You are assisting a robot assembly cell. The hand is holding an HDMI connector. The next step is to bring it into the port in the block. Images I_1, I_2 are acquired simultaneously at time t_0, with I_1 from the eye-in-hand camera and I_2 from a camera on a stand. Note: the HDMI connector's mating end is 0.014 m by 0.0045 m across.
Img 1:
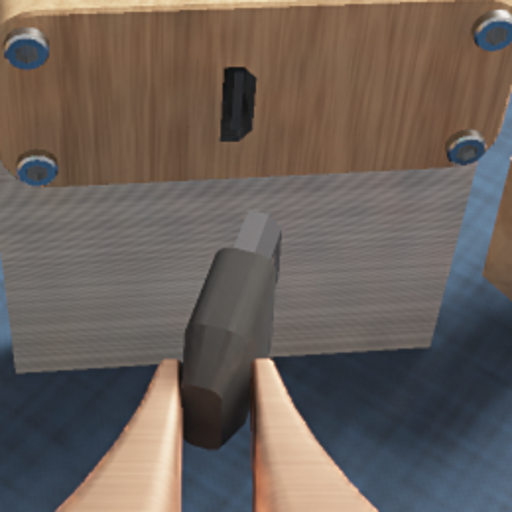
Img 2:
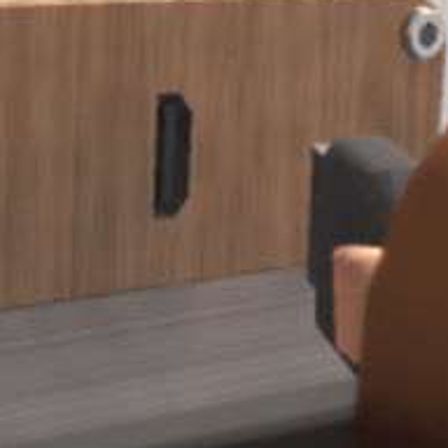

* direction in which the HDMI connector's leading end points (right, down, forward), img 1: [0.29, -0.72, 0.63]
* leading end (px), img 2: (330, 211)
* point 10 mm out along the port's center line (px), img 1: (246, 152)
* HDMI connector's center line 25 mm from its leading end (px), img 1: (208, 400)
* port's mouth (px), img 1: (238, 105)
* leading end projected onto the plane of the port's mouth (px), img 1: (238, 105)
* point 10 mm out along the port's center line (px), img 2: (224, 174)
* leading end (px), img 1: (264, 248)

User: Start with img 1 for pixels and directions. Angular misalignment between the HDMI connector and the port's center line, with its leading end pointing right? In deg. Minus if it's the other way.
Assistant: 23

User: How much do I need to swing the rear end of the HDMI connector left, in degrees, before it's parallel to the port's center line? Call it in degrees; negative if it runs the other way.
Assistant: -23
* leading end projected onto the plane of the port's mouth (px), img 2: (173, 155)
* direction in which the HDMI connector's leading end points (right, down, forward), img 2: [-0.27, -0.29, 0.92]
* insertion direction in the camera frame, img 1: [-0.11, -0.74, 0.66]
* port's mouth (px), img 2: (173, 155)
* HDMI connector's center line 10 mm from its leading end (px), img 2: (358, 240)

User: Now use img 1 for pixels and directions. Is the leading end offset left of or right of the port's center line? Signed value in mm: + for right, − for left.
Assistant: 0.0
